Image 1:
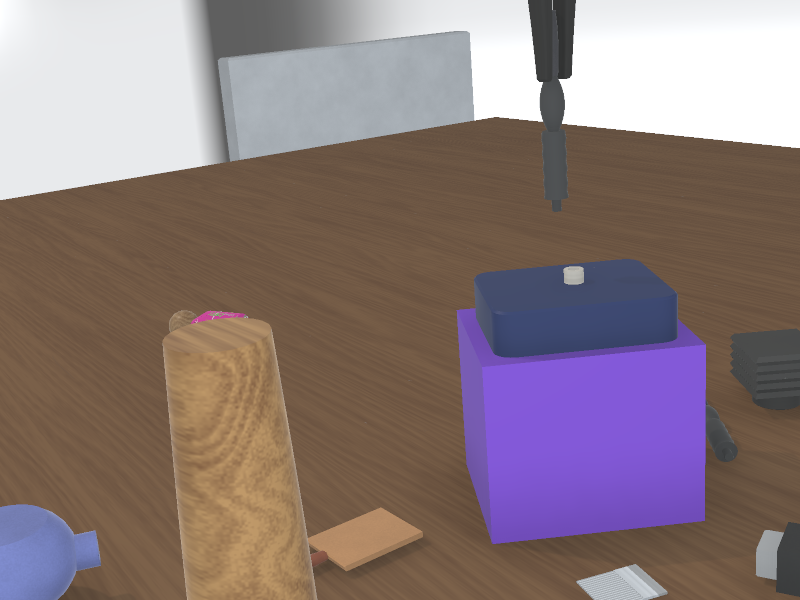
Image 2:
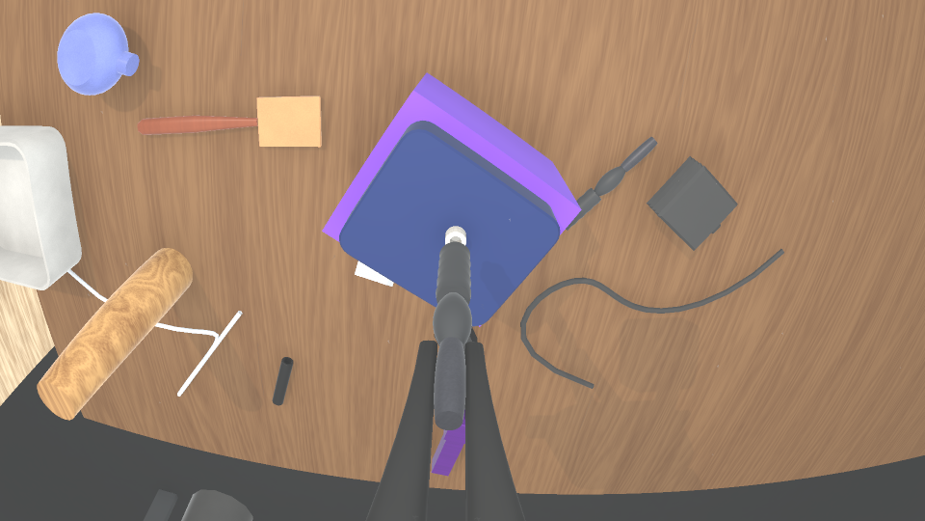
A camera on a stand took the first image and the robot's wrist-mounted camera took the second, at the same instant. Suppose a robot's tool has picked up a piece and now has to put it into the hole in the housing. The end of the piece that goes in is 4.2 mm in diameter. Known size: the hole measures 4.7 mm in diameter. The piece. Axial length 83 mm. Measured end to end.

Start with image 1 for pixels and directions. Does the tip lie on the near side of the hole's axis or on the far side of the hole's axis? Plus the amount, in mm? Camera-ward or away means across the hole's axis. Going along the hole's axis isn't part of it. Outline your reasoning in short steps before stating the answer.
Image 1: tip at (556, 210), hole at (573, 268)
Image 2: tip at (455, 248), hole at (455, 241)
Let g be the gap along the axis, d the offset away from image 1's camera, and s the offset to the right in image 1
s ≈ -6.2 mm
In image 1 it looks 25.0 mm out along the axis: 0.96 g + 0.27 d = 25.0
In image 2 it looks 2.4 mm out along the axis: 0.42 g - 0.63 d + 0.65 s = 2.4
Solving: g = 24.3 mm, d = 6.0 mm
Final answer: 6.0 mm to the far side
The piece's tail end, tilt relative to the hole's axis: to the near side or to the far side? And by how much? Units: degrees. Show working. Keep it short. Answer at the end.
If it were straight, the piece would be seen about 77° from end-on
It's seen about 78° from end-on
Its tail end leans 78 - 77 = 1° to the far side, so its tip points to the near side
Final answer: 1 degree to the far side
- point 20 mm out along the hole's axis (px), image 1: (572, 223)
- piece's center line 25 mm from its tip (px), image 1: (554, 152)
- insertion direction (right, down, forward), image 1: [0.08, 0.95, 0.29]
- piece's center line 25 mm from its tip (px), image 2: (453, 283)
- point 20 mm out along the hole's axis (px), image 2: (454, 264)
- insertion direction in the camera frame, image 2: [0.00, -0.46, 0.89]
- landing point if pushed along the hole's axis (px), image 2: (456, 221)
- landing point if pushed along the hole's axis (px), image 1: (558, 265)
